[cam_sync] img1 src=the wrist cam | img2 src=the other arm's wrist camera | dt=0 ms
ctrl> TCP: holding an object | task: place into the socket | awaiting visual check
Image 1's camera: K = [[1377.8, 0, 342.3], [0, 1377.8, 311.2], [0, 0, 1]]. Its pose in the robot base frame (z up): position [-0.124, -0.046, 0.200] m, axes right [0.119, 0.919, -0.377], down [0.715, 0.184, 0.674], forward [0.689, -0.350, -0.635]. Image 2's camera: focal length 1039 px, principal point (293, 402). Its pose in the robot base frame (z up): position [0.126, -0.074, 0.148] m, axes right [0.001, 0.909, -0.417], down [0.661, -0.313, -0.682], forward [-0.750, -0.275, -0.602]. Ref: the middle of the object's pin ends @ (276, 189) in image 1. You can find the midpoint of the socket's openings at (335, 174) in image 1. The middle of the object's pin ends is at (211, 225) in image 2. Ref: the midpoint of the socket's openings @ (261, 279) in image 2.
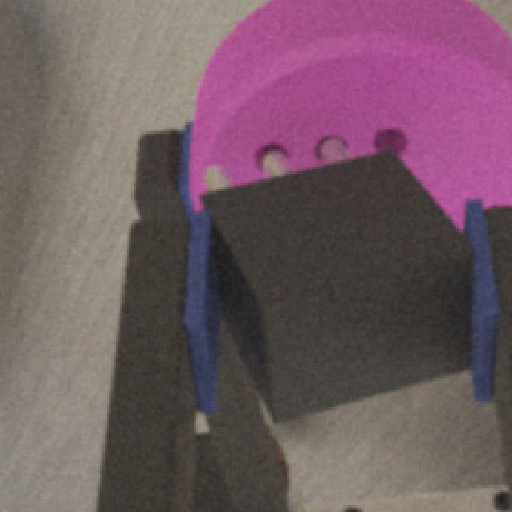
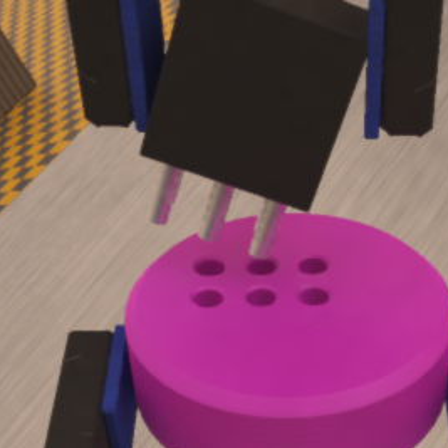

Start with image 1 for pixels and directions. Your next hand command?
Swing the object's tail end 18° left and 10° to the far side, pivoting on its leading end. Twist it 6° counterclockwise, as seen from its tail end. Shift the object 7.9 mm right and 3.4 mm to the far side. Then slide it straight in.

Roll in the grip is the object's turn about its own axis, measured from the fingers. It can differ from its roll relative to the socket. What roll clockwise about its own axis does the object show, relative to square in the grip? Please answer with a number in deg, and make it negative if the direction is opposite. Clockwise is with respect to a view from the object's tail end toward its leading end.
-2
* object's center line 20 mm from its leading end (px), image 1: (327, 266)
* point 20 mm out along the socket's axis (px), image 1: (339, 274)
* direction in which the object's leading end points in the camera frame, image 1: [-0.34, -0.53, 0.77]
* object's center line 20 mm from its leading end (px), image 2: (250, 103)
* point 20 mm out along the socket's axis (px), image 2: (256, 163)
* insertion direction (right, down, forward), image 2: [0.01, 0.74, 0.67]
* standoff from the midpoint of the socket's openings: 7.0 mm
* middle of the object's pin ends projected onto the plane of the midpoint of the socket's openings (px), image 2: (214, 264)
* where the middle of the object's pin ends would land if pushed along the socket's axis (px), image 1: (276, 156)
